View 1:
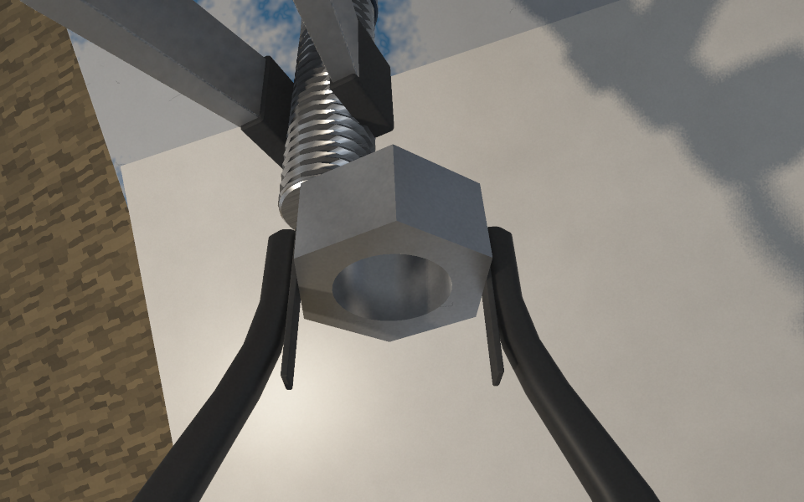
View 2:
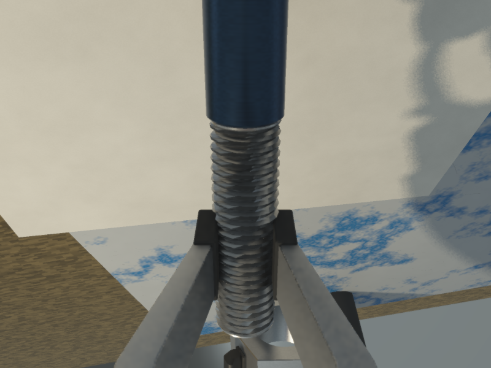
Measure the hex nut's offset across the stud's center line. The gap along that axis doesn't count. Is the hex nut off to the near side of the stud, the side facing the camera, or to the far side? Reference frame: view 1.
near

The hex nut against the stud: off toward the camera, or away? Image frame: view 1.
toward the camera

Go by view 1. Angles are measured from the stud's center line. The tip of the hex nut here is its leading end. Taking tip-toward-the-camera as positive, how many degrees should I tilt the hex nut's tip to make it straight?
2 degrees

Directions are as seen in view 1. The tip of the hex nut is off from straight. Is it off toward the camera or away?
away

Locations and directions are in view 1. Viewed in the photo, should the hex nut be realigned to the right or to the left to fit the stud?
Left
